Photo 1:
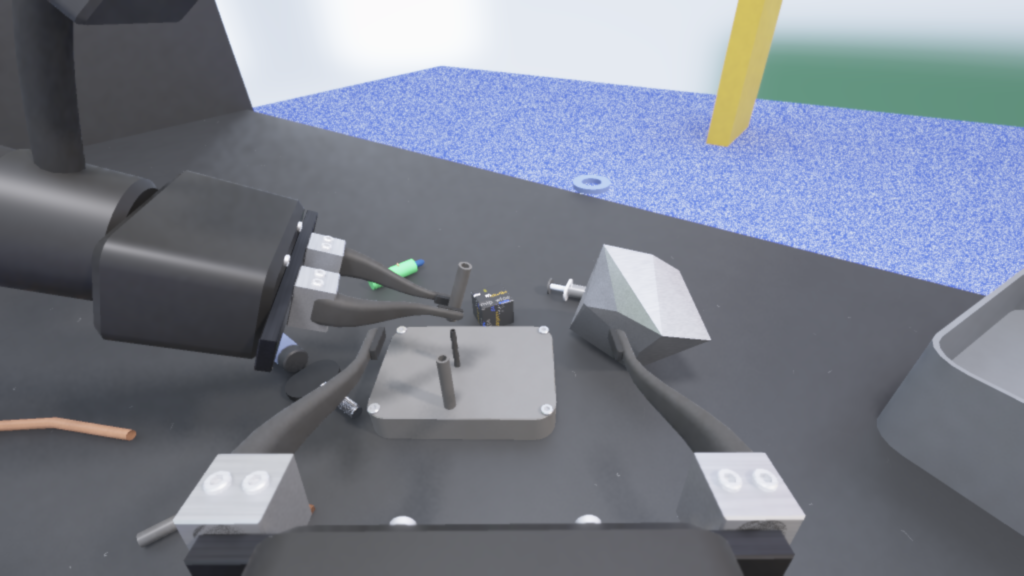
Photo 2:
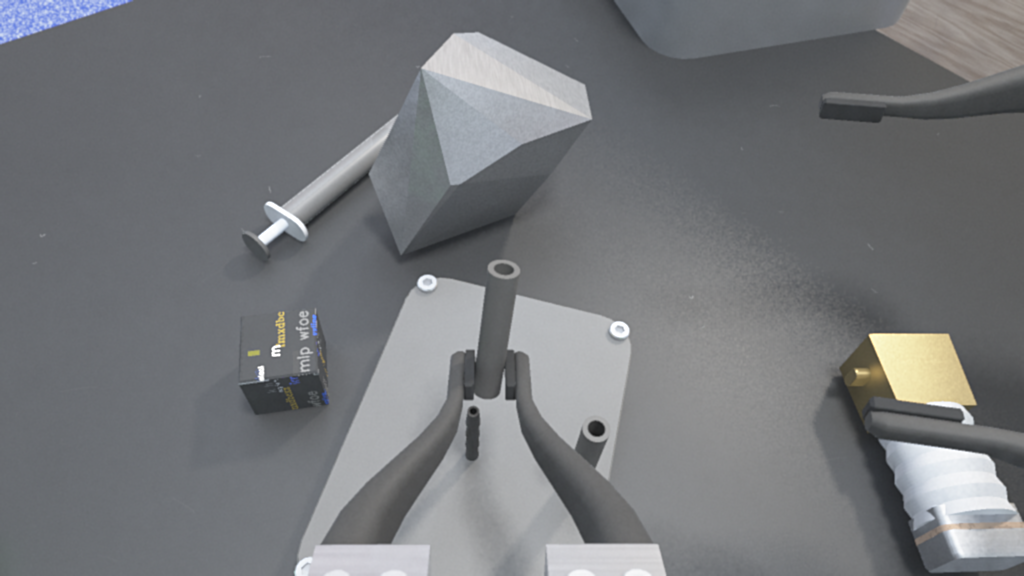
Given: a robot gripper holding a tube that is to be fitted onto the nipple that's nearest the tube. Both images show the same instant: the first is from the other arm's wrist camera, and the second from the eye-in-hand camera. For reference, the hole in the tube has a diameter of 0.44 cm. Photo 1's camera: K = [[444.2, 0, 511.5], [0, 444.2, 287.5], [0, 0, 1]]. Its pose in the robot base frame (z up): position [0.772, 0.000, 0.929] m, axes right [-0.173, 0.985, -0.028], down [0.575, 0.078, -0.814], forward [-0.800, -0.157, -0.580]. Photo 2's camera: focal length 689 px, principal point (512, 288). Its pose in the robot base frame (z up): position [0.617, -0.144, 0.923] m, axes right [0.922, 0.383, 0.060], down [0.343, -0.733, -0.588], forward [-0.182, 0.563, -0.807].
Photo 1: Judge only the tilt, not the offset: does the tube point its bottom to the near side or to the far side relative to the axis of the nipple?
Far side
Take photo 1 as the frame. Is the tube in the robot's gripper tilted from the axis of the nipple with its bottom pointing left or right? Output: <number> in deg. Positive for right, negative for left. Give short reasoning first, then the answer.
Bottom at (451, 318)
30 mm back along its center line: (462, 275)
If it were straight, that would be at (445, 273)
The difference has a component of 17.2 px right
At about 1.94 px/mm, that's 17.2 / 1.94 = 8.9 mm
Its back end leans asin(8.9 / 30) = 17° that way, so its bottom points left
Answer: -17
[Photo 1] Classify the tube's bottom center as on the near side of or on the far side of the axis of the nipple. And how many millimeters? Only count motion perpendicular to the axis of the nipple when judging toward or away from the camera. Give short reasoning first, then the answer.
Photo 1: bottom at (451, 318), nipple at (452, 330)
Photo 2: bottom at (486, 390), nipple at (473, 411)
Let g be the gap along the axis, d the offset away from photo 1's camera, and s the offset to the right in photo 1
s ≈ 0.2 mm
In photo 1 it looks 6.8 mm out along the axis: 0.76 g + 0.65 d = 6.8
In photo 2 it looks 3.0 mm across the axis (right is positive): -1.0 d + 0.03 s = 3.0
Solving: g = 11.5 mm, d = -3.0 mm
Answer: Near side, 3.0 mm
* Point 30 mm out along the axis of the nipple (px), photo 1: (446, 288)
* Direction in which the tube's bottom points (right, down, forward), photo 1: [-0.27, 0.78, 0.56]
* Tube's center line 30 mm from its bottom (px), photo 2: (500, 292)
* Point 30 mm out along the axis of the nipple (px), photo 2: (475, 350)
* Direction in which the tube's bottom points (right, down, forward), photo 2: [-0.12, 0.80, 0.59]
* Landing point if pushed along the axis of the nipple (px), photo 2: (485, 411)
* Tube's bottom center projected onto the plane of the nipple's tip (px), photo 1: (453, 333)
